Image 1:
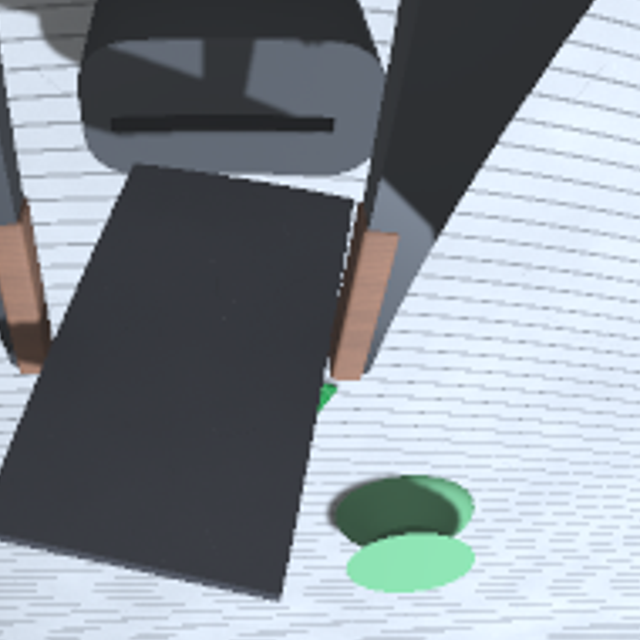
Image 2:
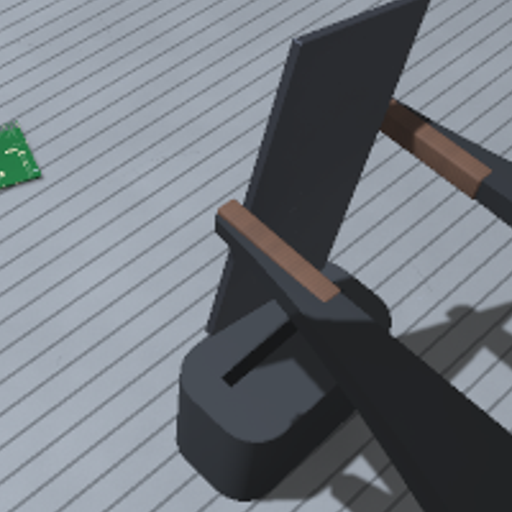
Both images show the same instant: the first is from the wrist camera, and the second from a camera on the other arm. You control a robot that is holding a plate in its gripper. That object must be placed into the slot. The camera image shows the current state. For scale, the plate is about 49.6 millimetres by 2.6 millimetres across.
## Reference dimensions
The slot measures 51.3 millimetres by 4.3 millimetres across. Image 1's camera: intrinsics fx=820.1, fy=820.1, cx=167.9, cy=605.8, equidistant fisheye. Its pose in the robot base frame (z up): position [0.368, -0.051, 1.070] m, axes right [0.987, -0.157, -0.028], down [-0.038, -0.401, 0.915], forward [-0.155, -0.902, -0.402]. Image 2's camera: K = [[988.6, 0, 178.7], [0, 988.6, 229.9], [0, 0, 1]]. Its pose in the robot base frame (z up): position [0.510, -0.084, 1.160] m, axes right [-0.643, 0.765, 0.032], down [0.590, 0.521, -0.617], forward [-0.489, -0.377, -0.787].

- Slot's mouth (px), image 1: (222, 122)
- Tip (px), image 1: (243, 182)
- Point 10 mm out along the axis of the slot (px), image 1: (223, 145)
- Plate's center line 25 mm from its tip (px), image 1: (220, 253)
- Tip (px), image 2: (267, 299)
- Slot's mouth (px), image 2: (284, 332)
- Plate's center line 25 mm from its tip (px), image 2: (288, 238)
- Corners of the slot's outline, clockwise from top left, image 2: (221, 377), (333, 282), (344, 290), (231, 387)
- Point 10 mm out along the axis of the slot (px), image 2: (288, 314)
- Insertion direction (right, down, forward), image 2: [-0.03, 0.62, 0.79]
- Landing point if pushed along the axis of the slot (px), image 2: (261, 328)
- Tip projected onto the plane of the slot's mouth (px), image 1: (240, 142)
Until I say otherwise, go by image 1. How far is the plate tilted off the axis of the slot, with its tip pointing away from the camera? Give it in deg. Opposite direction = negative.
0
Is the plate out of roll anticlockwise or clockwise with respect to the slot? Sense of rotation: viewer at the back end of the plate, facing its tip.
Clockwise
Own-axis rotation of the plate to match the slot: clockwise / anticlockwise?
Anticlockwise
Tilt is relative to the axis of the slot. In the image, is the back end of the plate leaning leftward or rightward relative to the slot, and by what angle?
Leftward, 12°
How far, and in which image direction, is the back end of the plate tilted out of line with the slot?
12° to the left
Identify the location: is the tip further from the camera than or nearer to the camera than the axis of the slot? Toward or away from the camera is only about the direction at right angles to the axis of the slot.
Further
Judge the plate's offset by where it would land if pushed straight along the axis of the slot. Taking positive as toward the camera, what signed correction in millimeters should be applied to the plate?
+6 mm
